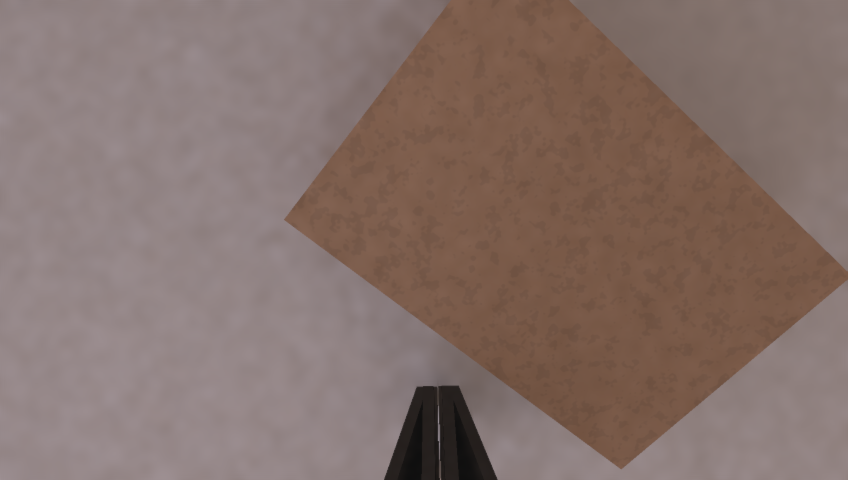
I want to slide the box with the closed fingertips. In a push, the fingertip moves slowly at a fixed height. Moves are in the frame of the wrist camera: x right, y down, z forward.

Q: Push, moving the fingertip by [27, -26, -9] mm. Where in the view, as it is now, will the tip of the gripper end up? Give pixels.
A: [580, 295]

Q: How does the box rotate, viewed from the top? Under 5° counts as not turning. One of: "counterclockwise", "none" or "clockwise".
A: counterclockwise

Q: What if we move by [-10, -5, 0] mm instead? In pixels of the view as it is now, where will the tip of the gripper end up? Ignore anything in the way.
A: [389, 393]
